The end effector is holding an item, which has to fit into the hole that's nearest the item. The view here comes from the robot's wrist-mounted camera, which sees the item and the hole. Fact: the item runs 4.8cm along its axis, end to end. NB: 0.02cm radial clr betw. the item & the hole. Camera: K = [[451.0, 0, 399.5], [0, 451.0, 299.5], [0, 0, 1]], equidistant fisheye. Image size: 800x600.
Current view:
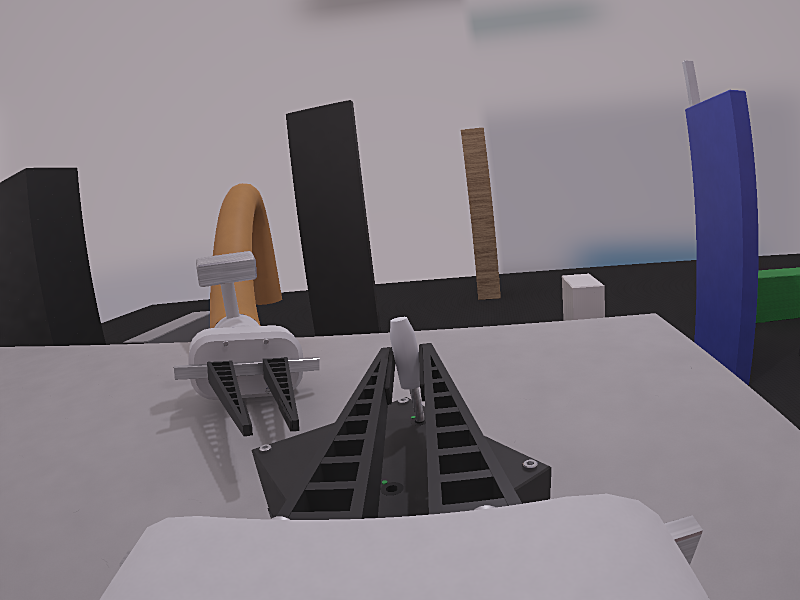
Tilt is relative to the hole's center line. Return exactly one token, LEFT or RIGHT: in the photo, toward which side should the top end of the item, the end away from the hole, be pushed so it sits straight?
RIGHT

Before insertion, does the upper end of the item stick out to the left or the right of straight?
left
